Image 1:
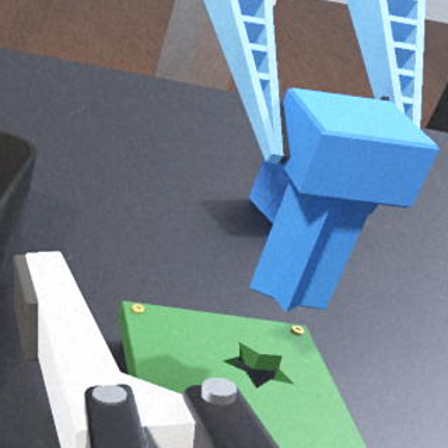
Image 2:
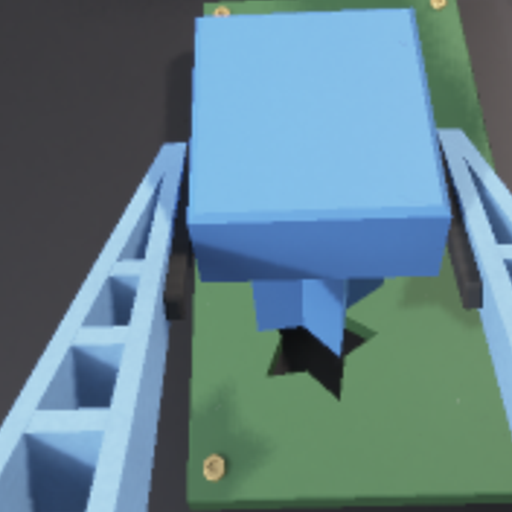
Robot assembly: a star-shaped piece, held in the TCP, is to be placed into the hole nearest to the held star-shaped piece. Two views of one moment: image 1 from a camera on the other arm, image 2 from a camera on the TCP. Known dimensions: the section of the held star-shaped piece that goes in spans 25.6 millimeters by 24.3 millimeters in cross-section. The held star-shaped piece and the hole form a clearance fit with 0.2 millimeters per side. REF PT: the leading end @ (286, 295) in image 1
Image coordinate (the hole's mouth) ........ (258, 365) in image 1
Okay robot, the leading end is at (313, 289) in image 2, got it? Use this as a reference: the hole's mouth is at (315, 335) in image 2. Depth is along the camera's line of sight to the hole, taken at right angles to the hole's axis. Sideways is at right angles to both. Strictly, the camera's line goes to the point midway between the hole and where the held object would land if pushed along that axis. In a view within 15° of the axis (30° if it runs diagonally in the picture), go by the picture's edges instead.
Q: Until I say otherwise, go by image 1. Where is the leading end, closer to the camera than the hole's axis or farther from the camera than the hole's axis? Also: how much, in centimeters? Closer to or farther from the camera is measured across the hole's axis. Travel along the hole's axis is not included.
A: 0.18 cm farther
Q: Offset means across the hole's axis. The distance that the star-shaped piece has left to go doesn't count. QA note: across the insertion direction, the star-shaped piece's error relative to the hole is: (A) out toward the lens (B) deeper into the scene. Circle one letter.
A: B
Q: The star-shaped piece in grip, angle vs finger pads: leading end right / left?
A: Right
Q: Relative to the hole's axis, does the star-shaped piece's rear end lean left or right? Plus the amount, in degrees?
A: 1° left
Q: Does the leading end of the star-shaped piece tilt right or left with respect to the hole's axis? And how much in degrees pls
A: 1° right
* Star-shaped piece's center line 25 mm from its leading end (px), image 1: (312, 232)
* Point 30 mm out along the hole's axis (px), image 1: (288, 298)
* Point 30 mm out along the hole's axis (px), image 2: (311, 278)
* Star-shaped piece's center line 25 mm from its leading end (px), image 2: (312, 231)
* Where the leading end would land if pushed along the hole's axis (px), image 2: (316, 346)
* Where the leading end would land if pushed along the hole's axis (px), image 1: (256, 361)
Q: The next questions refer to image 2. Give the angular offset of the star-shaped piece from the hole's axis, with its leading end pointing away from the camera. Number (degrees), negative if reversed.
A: 0
